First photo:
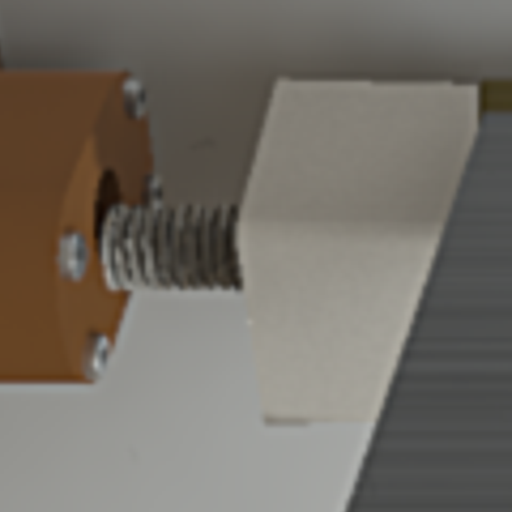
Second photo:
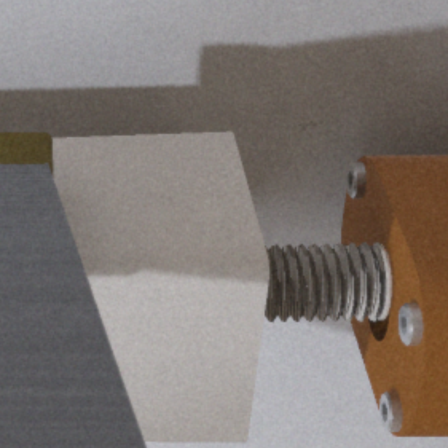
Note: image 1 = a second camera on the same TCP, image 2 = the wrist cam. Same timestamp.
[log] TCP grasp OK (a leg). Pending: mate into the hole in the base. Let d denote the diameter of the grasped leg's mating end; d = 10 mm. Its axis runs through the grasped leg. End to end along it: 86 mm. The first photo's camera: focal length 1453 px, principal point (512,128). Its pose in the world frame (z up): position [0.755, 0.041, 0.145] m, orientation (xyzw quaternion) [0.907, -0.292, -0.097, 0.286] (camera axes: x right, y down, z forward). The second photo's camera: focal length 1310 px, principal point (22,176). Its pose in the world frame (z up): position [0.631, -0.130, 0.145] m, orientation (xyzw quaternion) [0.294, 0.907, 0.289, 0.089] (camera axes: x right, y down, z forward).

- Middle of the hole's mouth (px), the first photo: (108,216)
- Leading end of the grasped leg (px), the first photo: (113,247)
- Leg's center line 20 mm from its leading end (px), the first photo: (288,248)
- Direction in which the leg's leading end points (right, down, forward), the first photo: [-1.00, -0.01, 0.02]
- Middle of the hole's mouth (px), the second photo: (377,298)
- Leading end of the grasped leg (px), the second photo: (382,281)
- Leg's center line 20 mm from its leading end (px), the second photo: (223,284)
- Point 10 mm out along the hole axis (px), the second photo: (299,298)
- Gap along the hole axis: 0 mm
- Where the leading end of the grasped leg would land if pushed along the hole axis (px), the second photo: (383,281)
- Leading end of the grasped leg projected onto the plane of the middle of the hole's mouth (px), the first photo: (111,246)
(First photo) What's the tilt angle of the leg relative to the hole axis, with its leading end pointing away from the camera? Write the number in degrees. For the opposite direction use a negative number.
+0.6
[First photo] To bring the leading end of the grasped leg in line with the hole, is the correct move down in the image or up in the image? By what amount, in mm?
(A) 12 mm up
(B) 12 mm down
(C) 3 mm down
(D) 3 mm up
D
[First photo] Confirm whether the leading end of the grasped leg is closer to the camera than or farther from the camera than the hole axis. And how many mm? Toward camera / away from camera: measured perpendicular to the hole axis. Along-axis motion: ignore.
2 mm farther
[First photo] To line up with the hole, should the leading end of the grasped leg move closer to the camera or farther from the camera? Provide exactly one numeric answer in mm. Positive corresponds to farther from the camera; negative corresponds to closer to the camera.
-2
